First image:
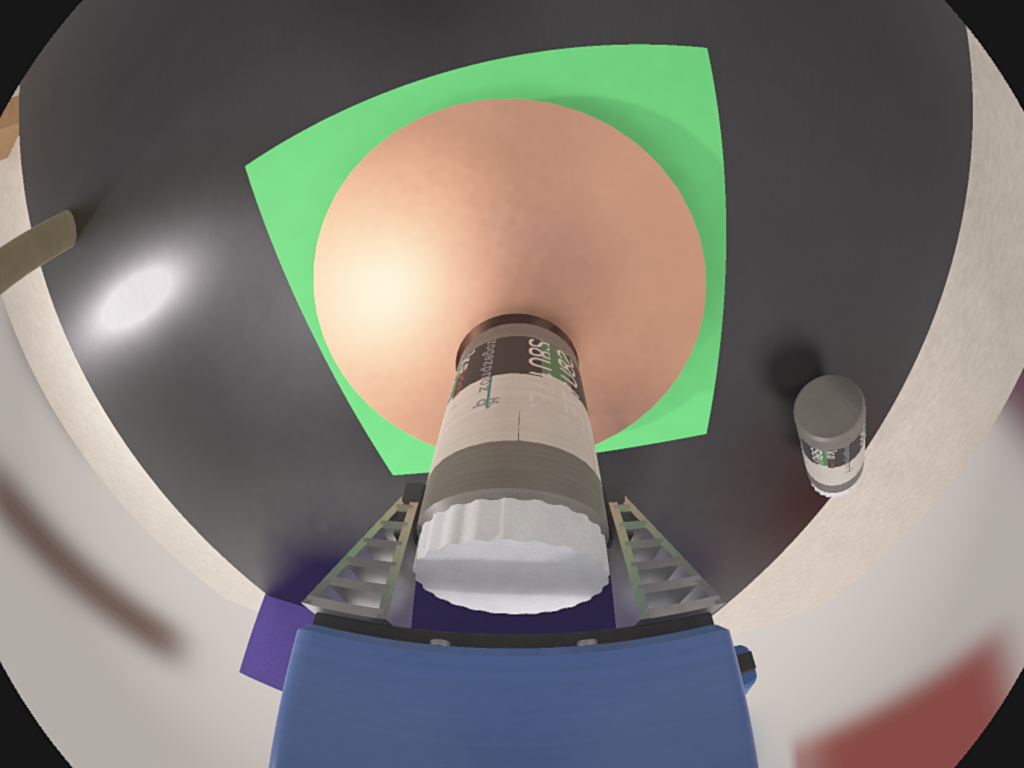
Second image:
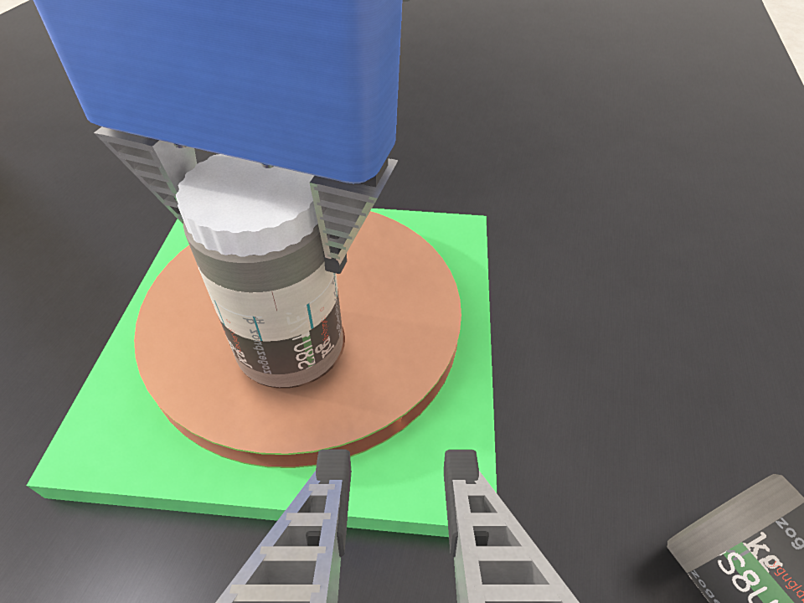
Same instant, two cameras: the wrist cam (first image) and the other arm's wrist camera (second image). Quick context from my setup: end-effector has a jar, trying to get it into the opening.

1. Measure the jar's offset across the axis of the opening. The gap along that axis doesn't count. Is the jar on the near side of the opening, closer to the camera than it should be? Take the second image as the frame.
Yes
